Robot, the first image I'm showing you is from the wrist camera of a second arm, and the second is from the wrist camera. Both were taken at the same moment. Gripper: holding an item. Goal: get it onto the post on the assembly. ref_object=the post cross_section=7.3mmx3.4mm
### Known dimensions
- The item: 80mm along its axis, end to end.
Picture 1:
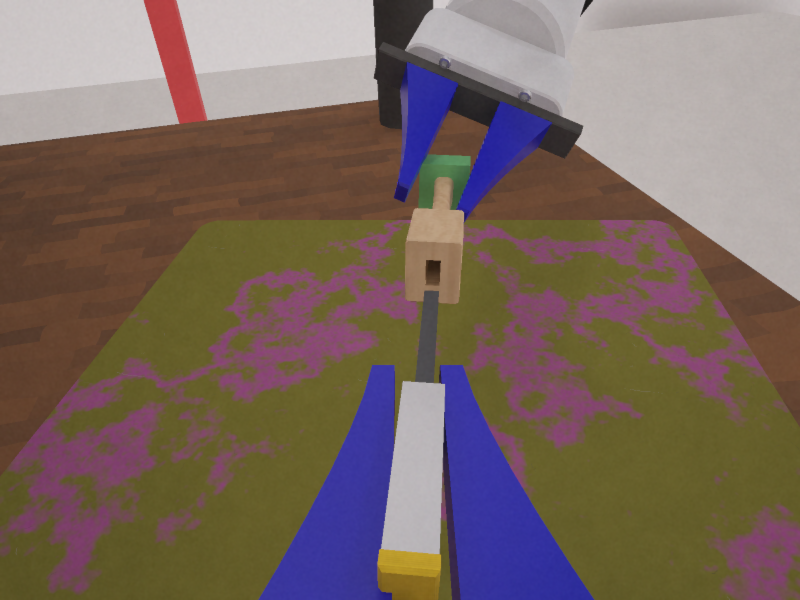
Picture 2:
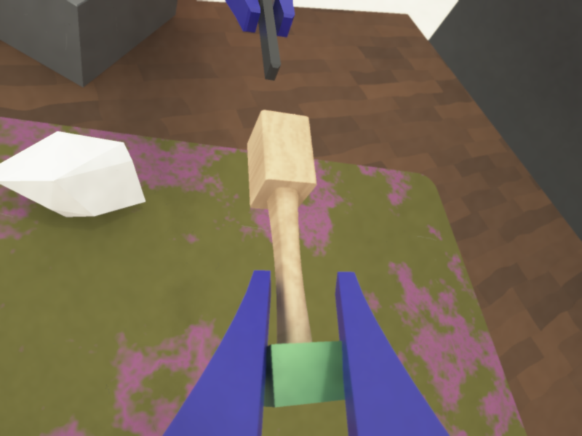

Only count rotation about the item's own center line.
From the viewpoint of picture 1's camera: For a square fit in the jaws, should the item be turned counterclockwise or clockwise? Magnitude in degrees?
Clockwise, 19.0 degrees
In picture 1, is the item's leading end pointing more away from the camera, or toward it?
Toward
